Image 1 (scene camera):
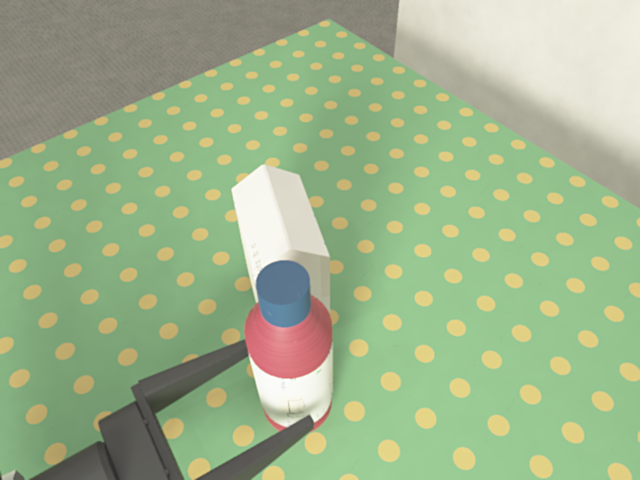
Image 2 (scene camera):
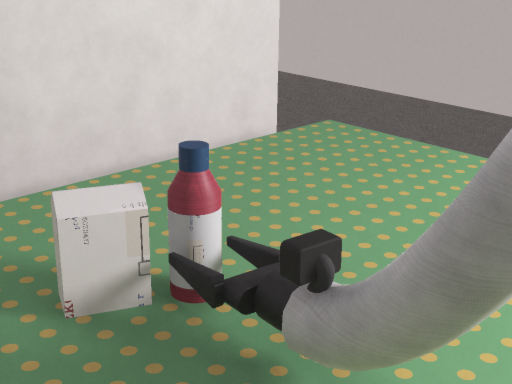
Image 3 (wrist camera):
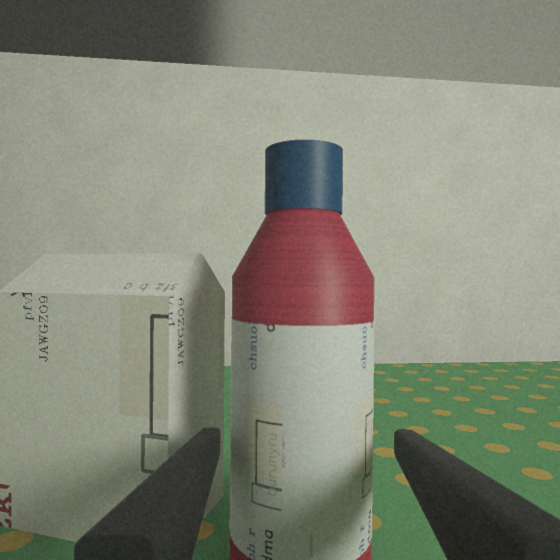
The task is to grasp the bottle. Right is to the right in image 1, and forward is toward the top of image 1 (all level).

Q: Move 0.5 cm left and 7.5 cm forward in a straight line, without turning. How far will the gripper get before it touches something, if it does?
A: About 0.9 cm
